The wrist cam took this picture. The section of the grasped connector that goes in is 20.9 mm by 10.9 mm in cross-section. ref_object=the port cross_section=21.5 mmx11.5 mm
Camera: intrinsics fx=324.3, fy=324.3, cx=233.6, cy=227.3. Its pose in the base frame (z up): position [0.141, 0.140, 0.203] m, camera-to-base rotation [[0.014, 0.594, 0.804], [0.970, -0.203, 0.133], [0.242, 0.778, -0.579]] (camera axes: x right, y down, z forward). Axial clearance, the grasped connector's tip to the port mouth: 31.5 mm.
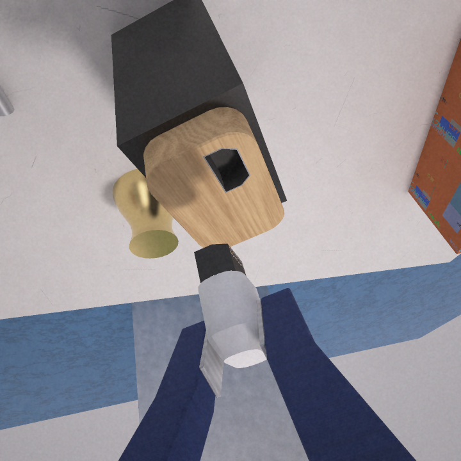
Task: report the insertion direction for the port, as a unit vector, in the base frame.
[0.00, 0.00, -1.00]

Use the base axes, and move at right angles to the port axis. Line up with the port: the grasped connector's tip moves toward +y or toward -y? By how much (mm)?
11 mm +y

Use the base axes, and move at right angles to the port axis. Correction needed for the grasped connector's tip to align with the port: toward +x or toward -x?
-x

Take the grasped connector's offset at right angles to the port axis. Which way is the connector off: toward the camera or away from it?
Away from the camera, 9 mm.

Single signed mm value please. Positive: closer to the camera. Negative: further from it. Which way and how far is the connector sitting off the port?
-9

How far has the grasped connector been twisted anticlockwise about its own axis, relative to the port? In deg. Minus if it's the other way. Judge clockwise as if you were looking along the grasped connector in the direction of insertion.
0

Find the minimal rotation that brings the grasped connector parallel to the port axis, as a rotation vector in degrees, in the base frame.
[0, 0, 0]

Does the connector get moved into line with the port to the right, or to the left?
right

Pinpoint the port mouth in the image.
[229, 169]

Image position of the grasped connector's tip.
[220, 258]

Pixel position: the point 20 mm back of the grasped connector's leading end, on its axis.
[234, 311]

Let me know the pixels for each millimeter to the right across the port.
2.6

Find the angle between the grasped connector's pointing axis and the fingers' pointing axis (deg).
39

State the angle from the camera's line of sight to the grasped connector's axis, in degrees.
59

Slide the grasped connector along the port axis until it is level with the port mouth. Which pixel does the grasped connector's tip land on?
[203, 193]

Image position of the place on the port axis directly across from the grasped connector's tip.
[252, 234]
